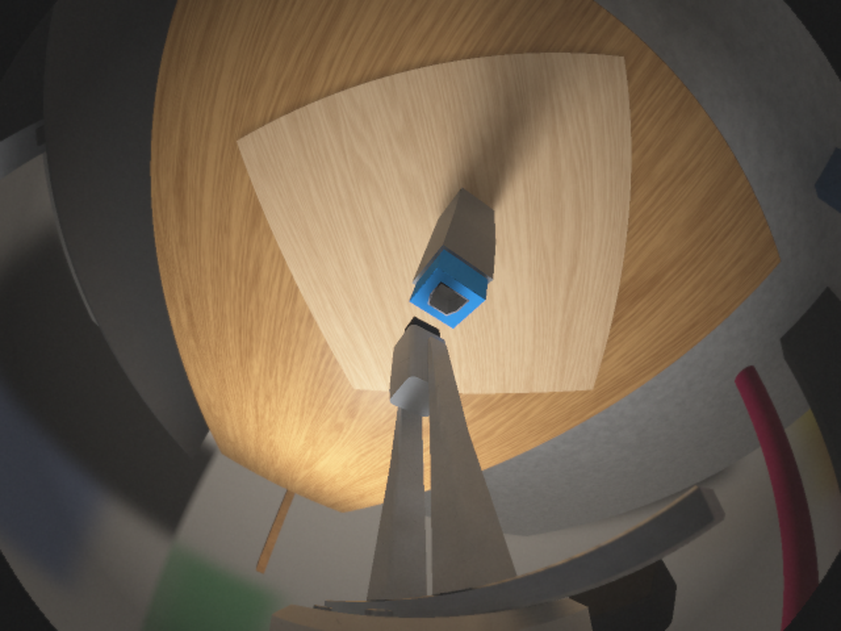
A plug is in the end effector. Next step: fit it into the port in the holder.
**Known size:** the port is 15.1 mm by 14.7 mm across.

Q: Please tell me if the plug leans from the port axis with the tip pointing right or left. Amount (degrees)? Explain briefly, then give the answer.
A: Tip at (419, 332)
30 mm back along its center line: (419, 373)
If it were straight, that would be at (403, 381)
The difference has a component of 13.4 px right
At about 2.32 px/mm, that's 13.4 / 2.32 = 5.8 mm
Its rear end leans asin(5.8 / 30) = 11° that way, so its tip points left
Answer: 11 deg left
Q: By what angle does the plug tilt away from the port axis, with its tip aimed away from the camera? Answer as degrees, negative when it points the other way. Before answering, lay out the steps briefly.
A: If it were straight, the plug would be seen about 49° from end-on
It's seen about 35° from end-on
Its rear end leans 49 - 35 = 14° closer to the camera, so its tip points farther from the camera
Answer: 14
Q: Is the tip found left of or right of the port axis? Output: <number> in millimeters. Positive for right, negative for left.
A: -8.1
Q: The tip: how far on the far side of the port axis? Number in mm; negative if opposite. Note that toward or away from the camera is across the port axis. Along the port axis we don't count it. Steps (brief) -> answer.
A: Tip at (419, 332), port at (446, 300)
Gap along the axis ≈ 10.9 mm
Pushed straight in, it lands at (424, 318)
Its miss has a component of 22.8 px farther from the camera
Scale that way ≈ 1.42 px/mm
Offset = 22.8 / 1.42 = 16.1 mm
Answer: 16.1
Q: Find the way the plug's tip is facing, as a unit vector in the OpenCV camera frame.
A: [-0.01, -0.52, 0.85]
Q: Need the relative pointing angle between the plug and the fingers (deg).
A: 0
